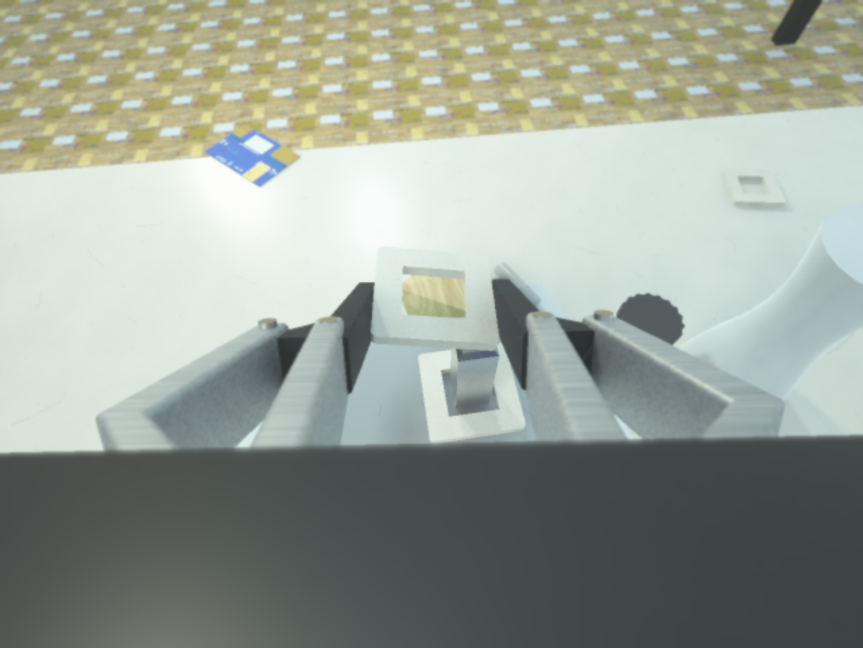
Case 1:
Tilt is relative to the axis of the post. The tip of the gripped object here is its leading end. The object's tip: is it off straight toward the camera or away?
Toward, by 8.4°.

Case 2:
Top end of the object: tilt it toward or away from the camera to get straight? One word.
toward

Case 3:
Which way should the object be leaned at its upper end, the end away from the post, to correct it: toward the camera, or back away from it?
Toward the camera

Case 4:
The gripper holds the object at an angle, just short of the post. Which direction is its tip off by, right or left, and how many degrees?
Left, 9.0 degrees

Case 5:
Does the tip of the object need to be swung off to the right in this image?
Yes.

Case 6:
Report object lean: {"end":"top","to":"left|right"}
{"end":"top","to":"right"}

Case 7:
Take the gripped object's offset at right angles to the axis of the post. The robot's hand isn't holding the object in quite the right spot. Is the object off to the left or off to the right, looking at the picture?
It's off to the left.

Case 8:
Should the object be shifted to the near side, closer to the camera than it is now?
Yes

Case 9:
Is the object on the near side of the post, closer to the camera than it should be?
No

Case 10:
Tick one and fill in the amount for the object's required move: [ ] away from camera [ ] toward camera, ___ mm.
Toward camera, 10.0 mm

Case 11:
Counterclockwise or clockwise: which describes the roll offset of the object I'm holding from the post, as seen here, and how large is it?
Clockwise, 7.2°.

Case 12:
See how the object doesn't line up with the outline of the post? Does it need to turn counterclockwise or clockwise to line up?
counterclockwise
